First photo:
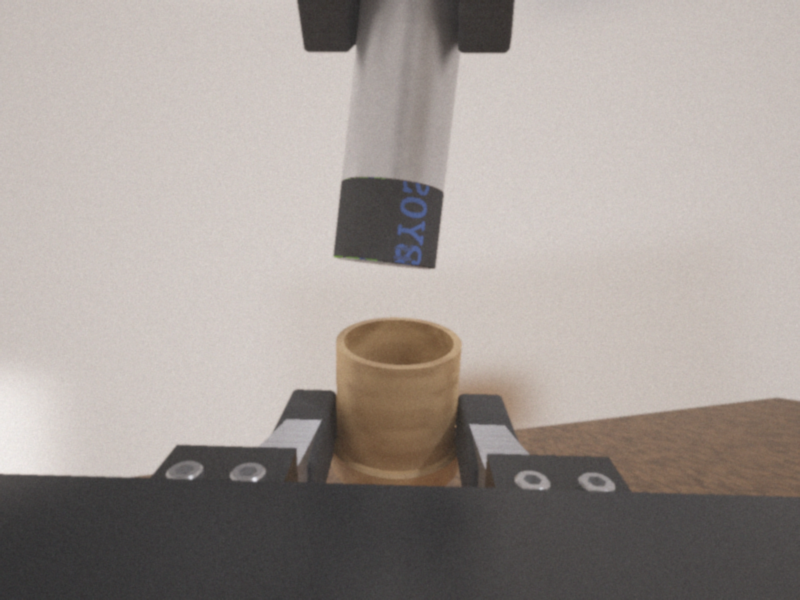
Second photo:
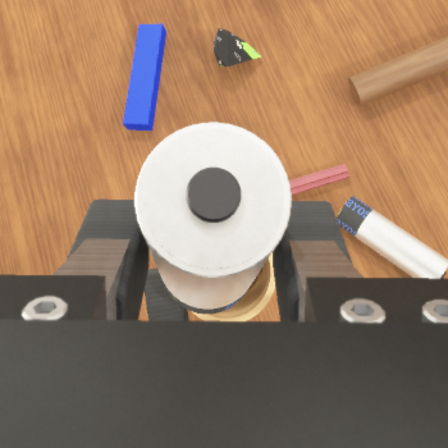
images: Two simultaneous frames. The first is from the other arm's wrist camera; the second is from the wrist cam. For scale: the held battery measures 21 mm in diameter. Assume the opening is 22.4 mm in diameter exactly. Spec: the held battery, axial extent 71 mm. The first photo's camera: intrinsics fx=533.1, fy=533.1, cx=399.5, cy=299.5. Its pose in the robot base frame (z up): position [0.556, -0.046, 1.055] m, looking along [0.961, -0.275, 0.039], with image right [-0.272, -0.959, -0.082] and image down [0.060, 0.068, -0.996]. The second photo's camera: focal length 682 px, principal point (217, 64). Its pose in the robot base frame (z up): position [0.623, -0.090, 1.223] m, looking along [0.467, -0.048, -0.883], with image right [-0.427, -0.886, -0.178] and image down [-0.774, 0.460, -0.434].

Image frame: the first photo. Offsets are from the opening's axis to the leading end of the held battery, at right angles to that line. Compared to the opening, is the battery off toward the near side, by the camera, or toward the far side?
Toward the far side, 5.1 mm.

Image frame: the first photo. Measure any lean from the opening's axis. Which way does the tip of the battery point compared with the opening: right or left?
Left

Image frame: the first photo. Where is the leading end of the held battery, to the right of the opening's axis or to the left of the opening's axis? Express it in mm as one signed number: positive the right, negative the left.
-3.4

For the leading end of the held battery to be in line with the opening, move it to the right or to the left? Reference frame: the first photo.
Right

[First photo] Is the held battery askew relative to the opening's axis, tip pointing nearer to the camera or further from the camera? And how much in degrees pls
Nearer, 17°
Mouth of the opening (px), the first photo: (399, 340)
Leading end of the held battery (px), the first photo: (384, 264)
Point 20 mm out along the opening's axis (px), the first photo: (402, 244)
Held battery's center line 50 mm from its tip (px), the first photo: (412, 16)
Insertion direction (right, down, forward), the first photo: [-0.03, 0.94, 0.34]
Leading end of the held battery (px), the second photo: (207, 265)
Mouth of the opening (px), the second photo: (225, 271)
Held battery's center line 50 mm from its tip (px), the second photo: (211, 223)
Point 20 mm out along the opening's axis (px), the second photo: (226, 290)
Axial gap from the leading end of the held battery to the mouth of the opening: 14.6 mm
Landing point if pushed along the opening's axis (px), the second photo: (208, 254)
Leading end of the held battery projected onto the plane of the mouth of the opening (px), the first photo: (382, 330)

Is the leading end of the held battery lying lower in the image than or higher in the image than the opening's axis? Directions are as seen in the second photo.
Higher
